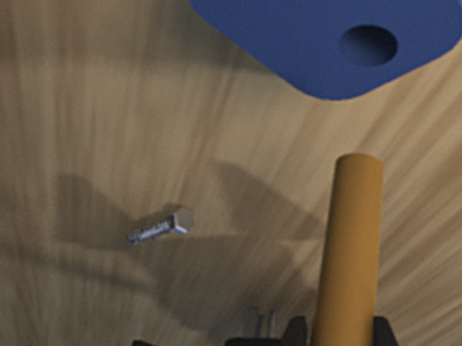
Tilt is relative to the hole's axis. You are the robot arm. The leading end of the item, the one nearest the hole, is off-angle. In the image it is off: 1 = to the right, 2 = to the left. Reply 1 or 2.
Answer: 1
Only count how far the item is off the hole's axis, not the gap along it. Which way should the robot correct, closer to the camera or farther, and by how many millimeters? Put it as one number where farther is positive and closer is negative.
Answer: -38 mm
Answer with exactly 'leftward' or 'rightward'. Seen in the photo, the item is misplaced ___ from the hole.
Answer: leftward
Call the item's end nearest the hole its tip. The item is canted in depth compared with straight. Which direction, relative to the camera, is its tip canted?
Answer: Toward the camera
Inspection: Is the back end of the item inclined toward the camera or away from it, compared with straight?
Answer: The back end is inclined 2° away from the camera.
